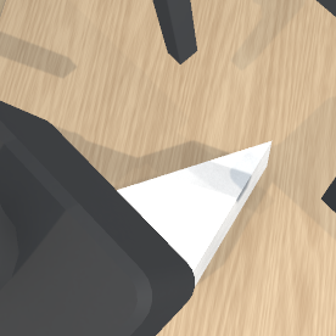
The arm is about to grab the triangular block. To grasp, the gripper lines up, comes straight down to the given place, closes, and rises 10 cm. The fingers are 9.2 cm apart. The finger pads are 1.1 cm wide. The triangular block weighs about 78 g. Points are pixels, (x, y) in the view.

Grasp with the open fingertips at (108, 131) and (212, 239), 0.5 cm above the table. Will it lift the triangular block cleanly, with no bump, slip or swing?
No
